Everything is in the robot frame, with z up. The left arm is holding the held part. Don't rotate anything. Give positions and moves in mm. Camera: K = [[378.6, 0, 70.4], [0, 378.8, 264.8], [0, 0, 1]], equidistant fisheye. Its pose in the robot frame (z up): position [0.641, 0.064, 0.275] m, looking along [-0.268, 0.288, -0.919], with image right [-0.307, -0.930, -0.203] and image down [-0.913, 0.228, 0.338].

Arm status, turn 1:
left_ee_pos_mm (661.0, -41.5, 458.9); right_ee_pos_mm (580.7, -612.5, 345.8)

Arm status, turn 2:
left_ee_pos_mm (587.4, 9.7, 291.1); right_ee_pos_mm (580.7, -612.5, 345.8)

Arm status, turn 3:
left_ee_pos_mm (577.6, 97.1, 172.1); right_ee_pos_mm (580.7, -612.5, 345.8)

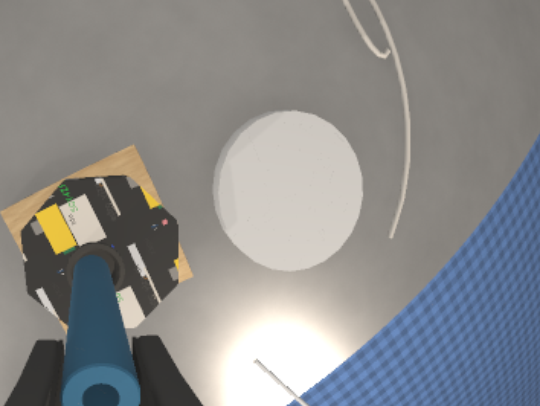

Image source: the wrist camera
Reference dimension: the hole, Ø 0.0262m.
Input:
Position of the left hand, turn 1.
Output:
(661.0, -41.5, 458.9)
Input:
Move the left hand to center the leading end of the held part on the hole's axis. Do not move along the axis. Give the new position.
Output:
(576.9, 94.8, 171.7)
